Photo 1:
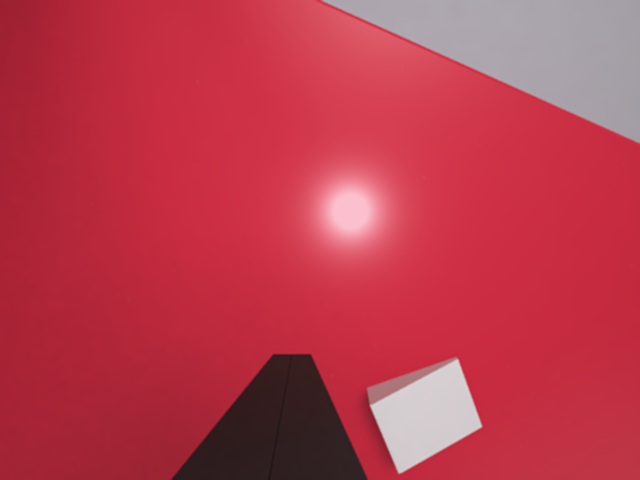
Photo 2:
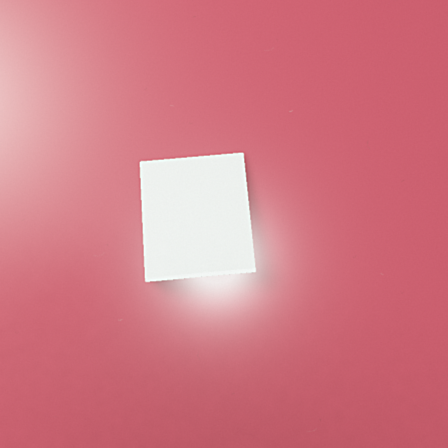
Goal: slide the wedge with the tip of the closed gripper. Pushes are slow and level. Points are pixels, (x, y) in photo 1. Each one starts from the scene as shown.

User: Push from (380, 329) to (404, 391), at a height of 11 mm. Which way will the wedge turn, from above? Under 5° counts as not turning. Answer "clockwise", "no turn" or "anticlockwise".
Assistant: no turn

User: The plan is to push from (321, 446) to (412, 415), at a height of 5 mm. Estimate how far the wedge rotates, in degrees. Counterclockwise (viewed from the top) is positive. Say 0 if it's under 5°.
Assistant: 0

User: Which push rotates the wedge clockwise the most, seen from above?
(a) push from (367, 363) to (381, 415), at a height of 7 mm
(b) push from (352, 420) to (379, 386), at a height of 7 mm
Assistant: (b)

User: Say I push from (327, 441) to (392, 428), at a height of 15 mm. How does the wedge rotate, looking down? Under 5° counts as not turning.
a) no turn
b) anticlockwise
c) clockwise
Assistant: a

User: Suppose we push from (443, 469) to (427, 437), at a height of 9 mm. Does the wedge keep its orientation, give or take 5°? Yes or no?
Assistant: Yes
